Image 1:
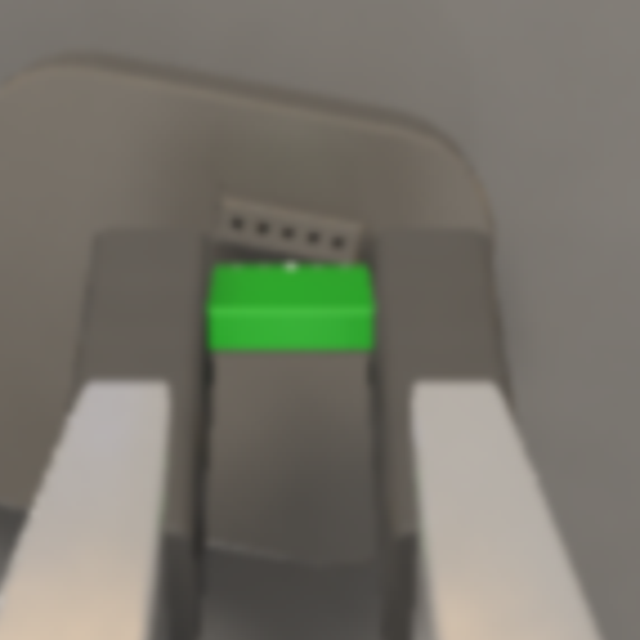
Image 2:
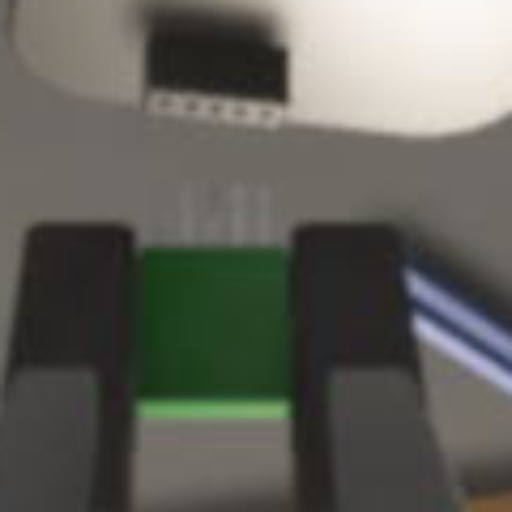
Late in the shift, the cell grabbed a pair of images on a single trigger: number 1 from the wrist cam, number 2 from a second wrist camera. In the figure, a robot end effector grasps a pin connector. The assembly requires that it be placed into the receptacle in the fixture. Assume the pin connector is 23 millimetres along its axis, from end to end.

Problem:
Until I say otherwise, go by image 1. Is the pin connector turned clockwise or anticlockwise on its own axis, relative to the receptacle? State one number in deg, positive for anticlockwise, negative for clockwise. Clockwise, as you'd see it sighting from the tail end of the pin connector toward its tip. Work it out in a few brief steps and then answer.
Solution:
Across its tip, its midline runs from [232, 268] to [349, 268]
Matched to the receptacle, that would run from [233, 257] to [347, 279]
So it's rolled about 11° anticlockwise
Answer: 11

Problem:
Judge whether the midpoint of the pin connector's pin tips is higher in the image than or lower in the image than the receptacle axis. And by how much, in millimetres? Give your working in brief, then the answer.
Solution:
Tip at [290, 268], receptacle at [288, 234]
Gap along the axis ≈ 10.1 mm
Pushed straight in, it lands at [290, 246]
Its miss has a component of 11.9 px toward the bottom of the picture
Scale that way ≈ 9.96 px/mm
Offset = 11.9 / 9.96 = 1.2 mm
Answer: Lower, 1.2 mm

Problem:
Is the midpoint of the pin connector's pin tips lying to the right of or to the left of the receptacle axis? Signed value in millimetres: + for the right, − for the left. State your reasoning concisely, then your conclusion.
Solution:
Tip at [290, 268], receptacle at [288, 234]
Gap along the axis ≈ 10.1 mm
Pushed straight in, it lands at [290, 246]
Its miss has a component of 2.8 px to the right
Scale that way ≈ 10.1 px/mm
Offset = 2.8 / 10.1 = 0.3 mm
Answer: 0.3
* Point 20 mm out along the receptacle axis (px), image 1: [287, 279]
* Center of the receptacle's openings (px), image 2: [216, 109]
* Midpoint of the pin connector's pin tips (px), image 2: [213, 188]
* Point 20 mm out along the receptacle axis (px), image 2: [216, 285]
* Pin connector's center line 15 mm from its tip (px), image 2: [213, 328]
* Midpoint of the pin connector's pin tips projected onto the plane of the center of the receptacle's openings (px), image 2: [213, 102]
